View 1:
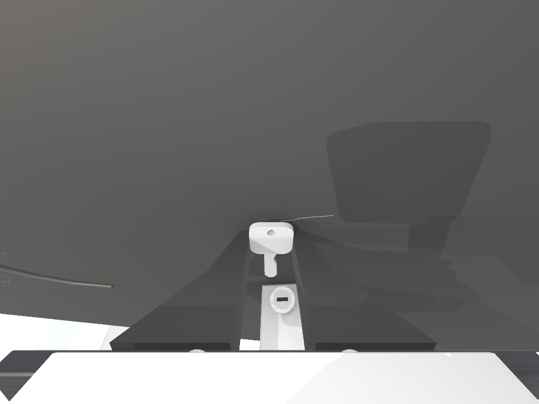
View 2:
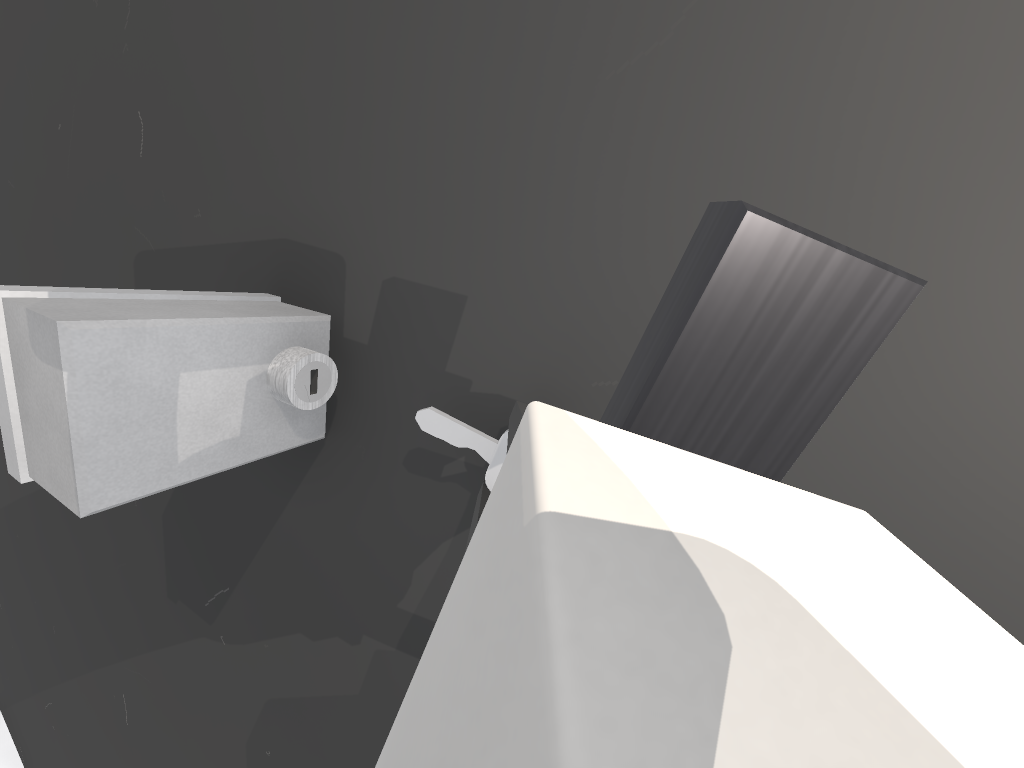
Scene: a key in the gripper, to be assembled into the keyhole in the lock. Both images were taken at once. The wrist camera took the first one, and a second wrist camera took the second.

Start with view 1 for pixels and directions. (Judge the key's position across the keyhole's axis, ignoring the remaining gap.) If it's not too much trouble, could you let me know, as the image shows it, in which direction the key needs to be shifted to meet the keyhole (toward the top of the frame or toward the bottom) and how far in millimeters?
Toward the bottom of the frame, 3.6 mm
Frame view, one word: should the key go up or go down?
down
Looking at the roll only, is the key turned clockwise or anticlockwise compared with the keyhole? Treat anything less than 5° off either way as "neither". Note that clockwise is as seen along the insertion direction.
neither
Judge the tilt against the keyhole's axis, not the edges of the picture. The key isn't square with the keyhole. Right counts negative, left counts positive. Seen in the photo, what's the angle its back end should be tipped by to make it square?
13°
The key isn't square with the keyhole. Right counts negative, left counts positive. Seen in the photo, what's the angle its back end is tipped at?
-13°
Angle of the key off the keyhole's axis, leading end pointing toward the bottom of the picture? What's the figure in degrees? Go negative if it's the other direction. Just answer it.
9
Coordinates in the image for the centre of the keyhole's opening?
(282, 299)
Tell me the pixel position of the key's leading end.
(270, 275)
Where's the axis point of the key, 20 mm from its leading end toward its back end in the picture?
(271, 257)
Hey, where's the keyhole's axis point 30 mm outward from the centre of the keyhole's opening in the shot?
(273, 286)
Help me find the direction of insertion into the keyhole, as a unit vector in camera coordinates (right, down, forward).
[0.23, 0.61, 0.76]
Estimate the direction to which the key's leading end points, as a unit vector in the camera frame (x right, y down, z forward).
[0.00, 0.74, 0.67]
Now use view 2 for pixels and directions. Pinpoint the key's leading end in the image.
(417, 413)
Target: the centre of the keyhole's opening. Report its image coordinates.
(313, 381)
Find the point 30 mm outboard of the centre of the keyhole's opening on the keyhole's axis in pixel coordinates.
(386, 408)
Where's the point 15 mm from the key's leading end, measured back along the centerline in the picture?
(463, 437)
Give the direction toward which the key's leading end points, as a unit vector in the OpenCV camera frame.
[-0.89, -0.43, 0.18]
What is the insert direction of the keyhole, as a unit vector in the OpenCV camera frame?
[-0.88, -0.25, 0.40]
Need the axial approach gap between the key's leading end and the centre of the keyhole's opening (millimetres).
38.4
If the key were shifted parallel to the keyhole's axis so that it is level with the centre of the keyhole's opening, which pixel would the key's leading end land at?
(323, 380)
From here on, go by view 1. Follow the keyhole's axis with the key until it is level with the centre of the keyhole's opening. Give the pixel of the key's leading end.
(282, 294)
